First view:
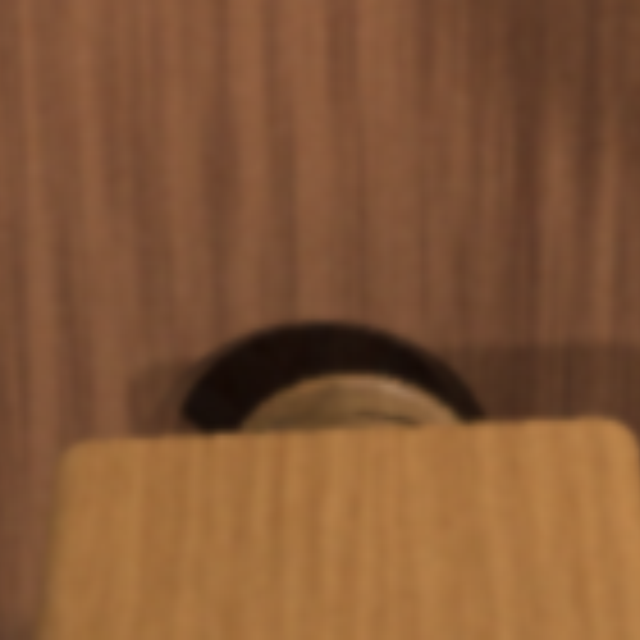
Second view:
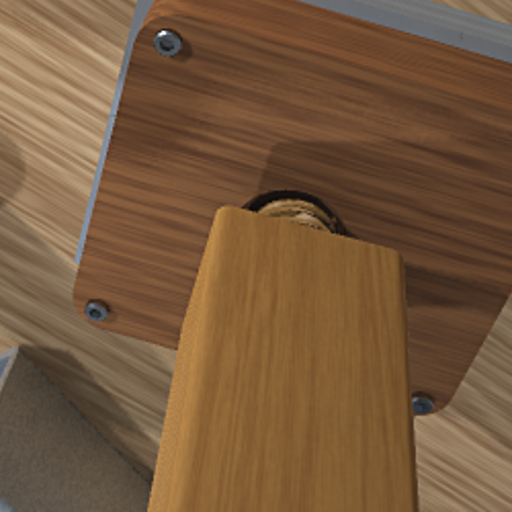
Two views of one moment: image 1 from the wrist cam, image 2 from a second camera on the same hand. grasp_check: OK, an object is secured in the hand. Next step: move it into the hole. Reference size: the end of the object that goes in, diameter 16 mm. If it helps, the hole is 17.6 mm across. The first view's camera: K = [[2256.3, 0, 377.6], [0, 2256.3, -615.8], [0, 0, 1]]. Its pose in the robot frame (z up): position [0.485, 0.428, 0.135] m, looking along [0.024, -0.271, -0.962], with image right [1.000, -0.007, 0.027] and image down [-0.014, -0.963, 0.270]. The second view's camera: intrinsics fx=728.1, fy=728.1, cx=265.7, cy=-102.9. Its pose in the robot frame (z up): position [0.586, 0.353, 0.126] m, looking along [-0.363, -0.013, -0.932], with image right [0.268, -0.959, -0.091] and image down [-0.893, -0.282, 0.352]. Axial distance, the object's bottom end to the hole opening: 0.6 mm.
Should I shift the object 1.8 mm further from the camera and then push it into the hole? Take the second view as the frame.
Yes. It's already straight, so go ahead.
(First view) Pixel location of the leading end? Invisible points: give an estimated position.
x=350, y=479
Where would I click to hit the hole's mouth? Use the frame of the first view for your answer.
x=318, y=470
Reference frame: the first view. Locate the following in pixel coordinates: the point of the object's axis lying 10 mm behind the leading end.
x=353, y=614
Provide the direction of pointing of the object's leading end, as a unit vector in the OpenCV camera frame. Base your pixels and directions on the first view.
[-0.03, -0.27, 0.96]
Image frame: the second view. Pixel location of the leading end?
x=292, y=231
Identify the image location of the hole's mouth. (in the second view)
x=289, y=235
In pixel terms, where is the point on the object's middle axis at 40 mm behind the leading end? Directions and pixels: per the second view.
x=275, y=473
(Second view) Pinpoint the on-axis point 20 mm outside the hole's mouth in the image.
x=281, y=336
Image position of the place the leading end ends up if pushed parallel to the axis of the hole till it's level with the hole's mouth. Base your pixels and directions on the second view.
x=293, y=228
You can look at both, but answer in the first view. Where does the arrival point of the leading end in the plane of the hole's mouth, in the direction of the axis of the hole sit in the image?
x=350, y=471
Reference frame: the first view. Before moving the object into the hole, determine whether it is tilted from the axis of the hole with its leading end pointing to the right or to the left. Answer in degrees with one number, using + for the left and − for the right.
0
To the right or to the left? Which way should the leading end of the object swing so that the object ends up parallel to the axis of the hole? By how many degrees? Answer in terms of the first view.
0°
